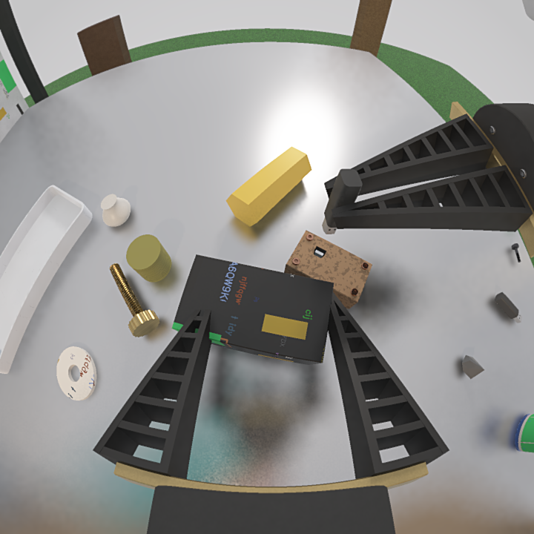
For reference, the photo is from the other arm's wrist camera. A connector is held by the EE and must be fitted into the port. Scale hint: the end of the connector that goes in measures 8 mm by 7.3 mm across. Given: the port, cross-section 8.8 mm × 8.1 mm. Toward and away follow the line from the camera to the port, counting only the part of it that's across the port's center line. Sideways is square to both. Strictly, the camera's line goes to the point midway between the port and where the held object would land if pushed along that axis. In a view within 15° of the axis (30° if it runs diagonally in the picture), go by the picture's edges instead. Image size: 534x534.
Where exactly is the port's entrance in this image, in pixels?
(319, 252)
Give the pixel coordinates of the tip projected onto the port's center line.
(329, 229)
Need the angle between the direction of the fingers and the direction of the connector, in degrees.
66 degrees
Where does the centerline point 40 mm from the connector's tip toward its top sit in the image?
(346, 188)
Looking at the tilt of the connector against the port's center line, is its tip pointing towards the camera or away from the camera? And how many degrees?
0 degrees
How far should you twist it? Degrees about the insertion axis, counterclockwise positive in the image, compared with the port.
-36
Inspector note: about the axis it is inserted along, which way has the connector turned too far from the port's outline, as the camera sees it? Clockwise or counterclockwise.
counterclockwise
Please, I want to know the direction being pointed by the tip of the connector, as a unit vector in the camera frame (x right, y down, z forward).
[-0.04, 0.42, 0.91]
